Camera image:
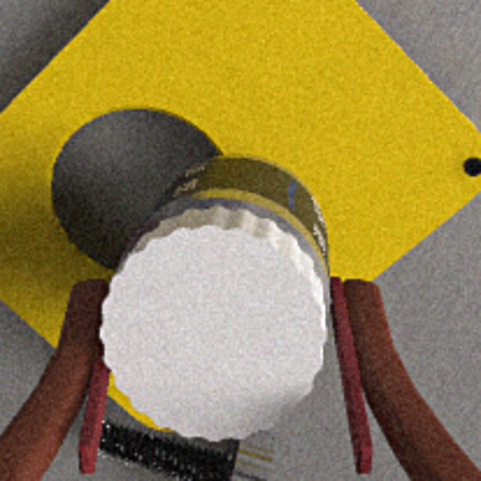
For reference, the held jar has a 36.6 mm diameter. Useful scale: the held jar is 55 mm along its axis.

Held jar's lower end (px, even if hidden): [239, 237]
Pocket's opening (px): [139, 199]
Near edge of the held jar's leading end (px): [262, 165]
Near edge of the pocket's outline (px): [162, 114]
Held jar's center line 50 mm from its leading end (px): [214, 323]
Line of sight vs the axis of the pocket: 24°
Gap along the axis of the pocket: 4.3 mm
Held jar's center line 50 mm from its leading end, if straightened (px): [218, 369]
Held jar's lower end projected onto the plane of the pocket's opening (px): [240, 229]
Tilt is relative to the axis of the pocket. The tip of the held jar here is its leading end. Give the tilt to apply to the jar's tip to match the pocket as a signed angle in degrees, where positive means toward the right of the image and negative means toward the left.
-3°
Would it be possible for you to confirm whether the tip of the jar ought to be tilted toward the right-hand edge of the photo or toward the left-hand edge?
It ought to be tilted toward the left-hand edge.
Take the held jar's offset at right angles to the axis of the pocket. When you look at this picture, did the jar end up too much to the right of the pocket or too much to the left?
right
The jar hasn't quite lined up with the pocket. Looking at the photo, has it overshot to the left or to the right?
It has overshot to the right.
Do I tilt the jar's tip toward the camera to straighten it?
Yes.
